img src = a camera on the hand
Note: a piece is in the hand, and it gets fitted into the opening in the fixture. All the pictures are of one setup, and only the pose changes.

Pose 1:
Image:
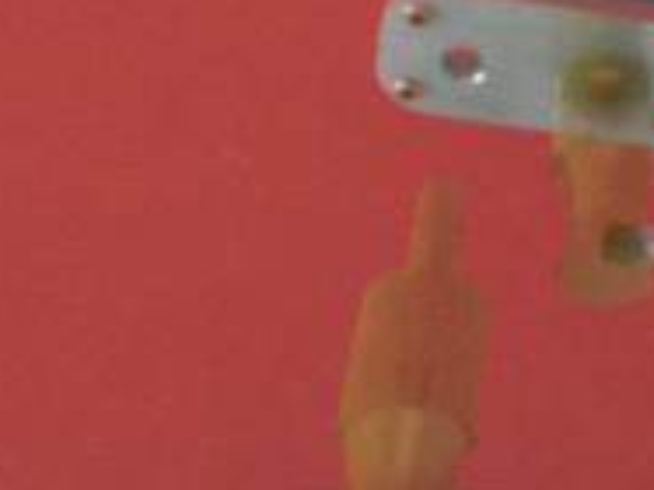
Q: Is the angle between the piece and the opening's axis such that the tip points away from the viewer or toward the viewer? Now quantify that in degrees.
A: 0°
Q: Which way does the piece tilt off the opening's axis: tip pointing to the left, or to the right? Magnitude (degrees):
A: 0°
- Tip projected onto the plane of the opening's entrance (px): (463, 65)

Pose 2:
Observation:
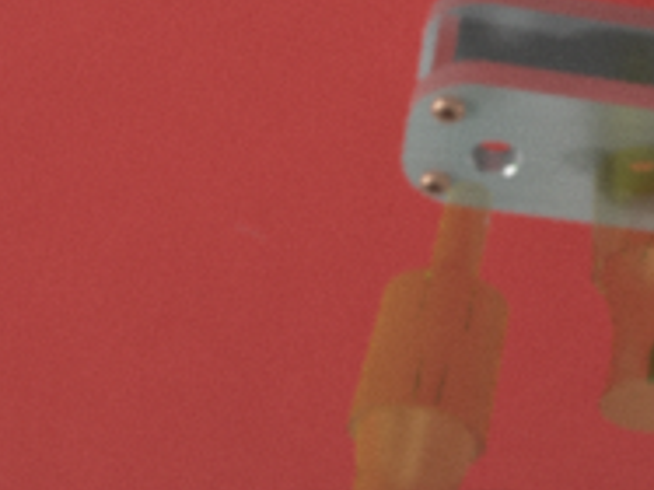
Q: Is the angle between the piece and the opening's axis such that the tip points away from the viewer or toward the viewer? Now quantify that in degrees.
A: Toward, 1°
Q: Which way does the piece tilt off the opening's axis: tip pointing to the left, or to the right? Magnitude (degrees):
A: Right, 5°
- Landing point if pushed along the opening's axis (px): (478, 139)

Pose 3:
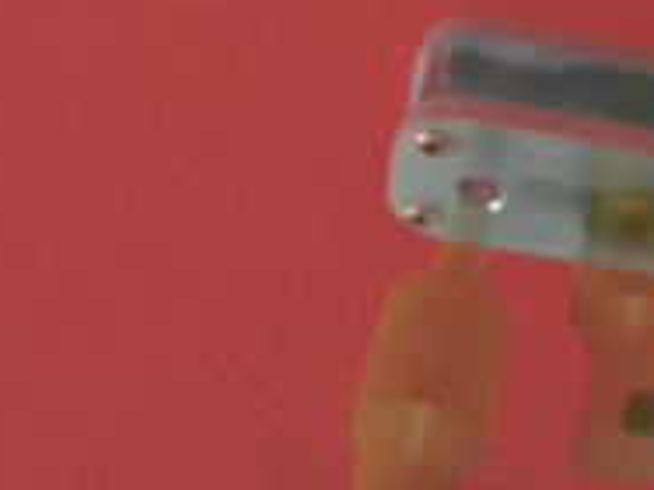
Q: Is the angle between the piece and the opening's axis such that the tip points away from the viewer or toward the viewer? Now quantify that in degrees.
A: Away, 4°
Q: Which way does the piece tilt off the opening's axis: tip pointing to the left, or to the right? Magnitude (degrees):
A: Right, 3°
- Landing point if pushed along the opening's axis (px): (478, 178)

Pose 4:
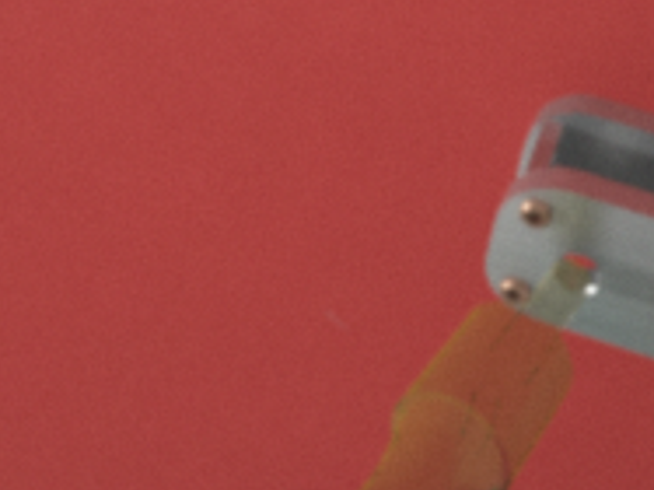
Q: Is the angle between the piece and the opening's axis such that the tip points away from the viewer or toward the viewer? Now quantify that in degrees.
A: Away, 8°
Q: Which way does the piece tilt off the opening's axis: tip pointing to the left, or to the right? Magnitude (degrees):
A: Right, 14°
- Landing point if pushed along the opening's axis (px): (575, 263)

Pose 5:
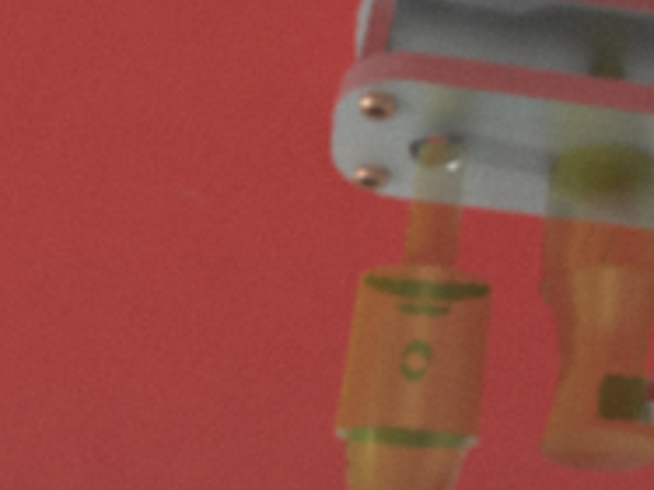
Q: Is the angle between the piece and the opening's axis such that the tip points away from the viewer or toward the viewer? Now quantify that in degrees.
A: Toward, 11°
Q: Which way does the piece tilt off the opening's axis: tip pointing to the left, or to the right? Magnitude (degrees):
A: Left, 1°
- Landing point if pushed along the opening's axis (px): (445, 142)

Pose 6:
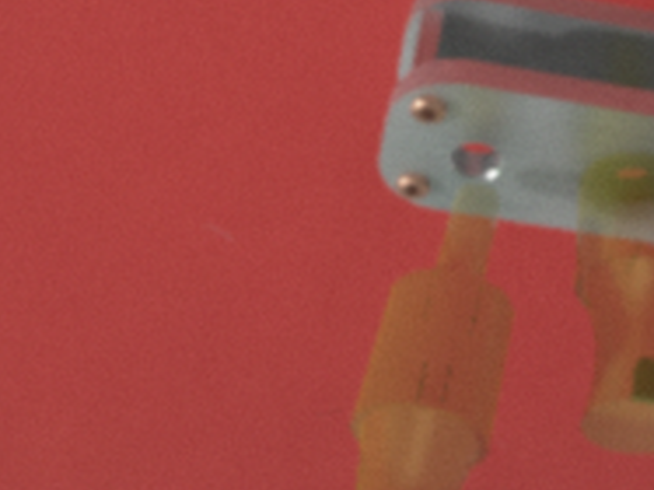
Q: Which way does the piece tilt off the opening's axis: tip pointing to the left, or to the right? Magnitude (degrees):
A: Right, 6°
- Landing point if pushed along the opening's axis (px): (482, 167)

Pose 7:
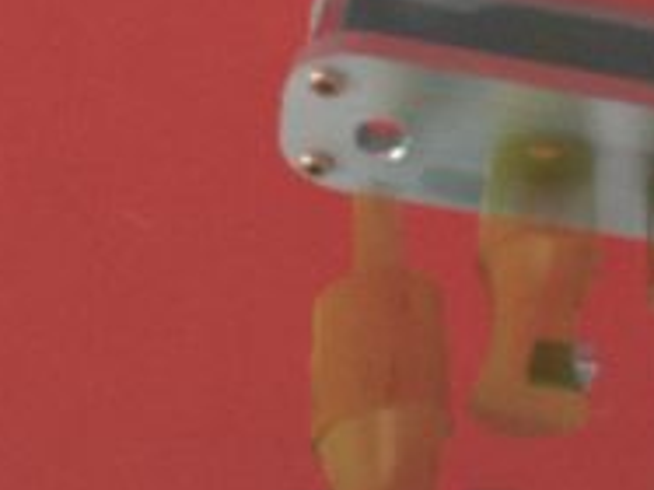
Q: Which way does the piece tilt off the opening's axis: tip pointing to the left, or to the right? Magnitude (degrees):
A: Left, 11°
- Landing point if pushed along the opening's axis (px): (382, 169)

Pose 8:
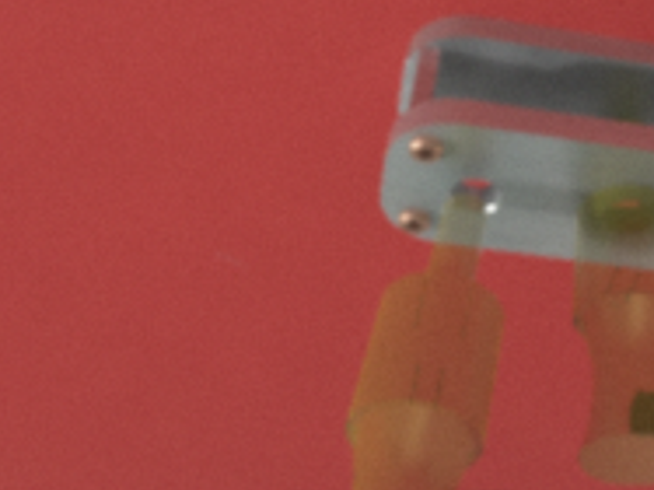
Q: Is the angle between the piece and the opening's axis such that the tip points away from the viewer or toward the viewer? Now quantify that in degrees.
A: Away, 4°
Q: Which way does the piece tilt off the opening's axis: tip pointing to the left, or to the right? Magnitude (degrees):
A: Right, 4°
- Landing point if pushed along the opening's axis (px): (469, 186)
